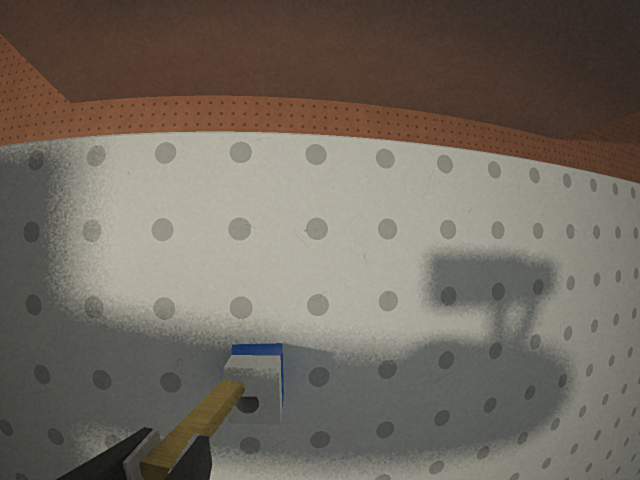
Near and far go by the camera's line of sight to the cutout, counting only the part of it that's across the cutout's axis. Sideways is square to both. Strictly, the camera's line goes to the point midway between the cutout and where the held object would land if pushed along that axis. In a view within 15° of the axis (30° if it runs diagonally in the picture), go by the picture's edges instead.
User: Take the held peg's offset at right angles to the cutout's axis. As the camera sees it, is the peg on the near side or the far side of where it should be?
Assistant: the near side
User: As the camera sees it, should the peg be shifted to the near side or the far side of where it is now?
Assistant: the far side
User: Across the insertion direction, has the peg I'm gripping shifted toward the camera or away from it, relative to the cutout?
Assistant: It has shifted toward the camera.
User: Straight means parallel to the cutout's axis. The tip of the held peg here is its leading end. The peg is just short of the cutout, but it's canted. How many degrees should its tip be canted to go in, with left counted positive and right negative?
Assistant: +7°
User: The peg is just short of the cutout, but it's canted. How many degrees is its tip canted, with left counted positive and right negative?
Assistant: -7°
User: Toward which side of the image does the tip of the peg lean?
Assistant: Right
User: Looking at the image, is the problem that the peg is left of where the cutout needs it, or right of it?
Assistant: It's left of it.
